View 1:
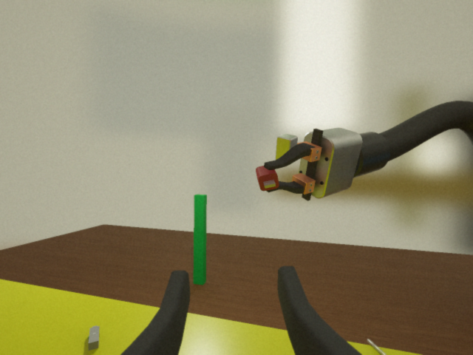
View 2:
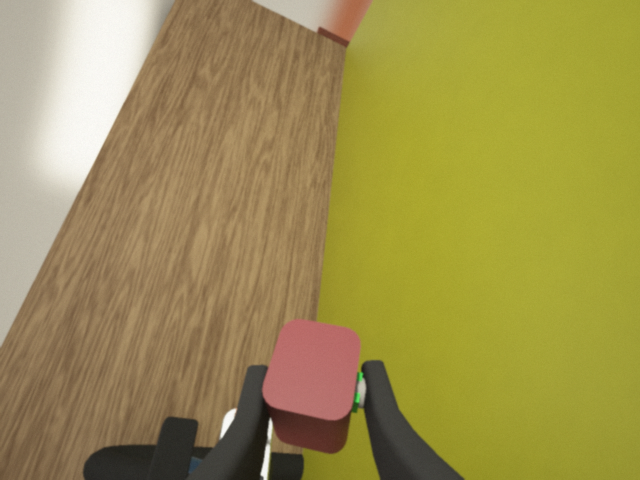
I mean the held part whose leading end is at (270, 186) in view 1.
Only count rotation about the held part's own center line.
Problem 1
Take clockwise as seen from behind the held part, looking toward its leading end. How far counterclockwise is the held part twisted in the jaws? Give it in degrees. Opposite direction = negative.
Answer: -14
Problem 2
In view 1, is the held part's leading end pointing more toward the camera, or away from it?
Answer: toward
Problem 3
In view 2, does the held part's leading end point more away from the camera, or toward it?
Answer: away
